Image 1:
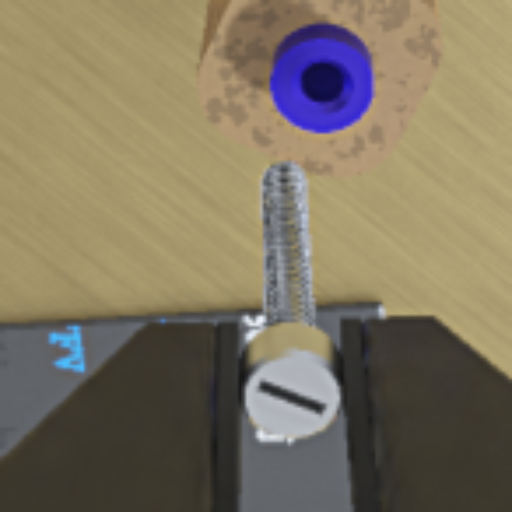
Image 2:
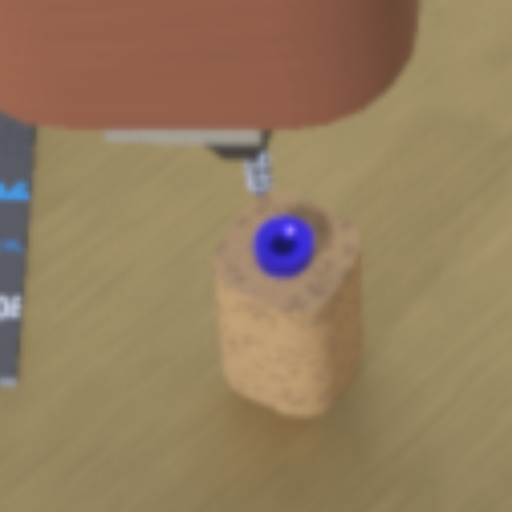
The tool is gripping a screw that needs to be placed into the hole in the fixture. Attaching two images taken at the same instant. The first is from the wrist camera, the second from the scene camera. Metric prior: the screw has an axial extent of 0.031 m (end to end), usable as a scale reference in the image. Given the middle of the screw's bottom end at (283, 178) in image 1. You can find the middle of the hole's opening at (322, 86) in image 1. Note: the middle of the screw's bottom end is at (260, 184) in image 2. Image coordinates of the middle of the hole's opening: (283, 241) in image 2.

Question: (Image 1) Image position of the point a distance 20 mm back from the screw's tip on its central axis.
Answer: (288, 308)

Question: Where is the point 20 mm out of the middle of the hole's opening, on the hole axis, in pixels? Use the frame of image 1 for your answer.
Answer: (322, 192)

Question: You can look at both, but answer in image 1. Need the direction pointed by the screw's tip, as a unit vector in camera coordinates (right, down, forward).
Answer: [0.02, -0.34, 0.94]

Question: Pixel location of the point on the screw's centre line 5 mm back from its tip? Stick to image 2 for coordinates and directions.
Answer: (258, 167)

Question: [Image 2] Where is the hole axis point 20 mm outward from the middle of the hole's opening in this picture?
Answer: (279, 171)

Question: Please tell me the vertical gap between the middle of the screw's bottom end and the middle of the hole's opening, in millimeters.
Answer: 11.0

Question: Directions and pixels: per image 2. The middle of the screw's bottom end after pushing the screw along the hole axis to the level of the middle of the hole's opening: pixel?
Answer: (263, 222)

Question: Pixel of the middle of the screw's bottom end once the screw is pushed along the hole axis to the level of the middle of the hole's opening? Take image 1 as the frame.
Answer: (285, 121)

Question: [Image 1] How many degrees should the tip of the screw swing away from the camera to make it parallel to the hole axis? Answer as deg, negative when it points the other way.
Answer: 1.0

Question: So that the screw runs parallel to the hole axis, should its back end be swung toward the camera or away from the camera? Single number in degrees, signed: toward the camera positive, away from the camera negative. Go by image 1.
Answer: 1.0

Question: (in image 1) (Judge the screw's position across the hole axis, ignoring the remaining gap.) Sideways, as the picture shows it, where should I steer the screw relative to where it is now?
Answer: Further right

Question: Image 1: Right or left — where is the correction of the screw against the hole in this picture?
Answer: Right

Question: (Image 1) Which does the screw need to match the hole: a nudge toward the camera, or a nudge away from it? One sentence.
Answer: It needs a nudge toward the camera.

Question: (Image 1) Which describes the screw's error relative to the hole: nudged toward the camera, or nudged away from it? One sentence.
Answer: It's nudged away from the camera.

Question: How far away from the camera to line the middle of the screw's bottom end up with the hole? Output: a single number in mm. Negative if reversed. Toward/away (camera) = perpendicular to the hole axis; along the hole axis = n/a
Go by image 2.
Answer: -3.9

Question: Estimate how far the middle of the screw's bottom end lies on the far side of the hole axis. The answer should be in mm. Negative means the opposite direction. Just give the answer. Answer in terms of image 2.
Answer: 3.9
